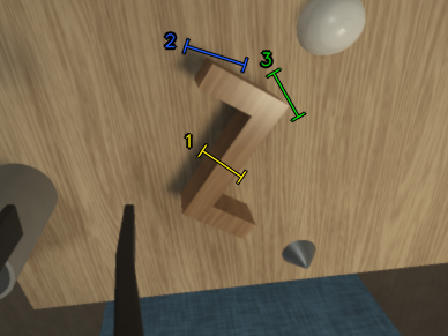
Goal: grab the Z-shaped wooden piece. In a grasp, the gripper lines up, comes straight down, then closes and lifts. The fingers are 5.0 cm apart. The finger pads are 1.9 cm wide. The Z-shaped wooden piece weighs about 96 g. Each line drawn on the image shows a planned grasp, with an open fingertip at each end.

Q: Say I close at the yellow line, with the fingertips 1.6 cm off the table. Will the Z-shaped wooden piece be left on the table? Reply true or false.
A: false
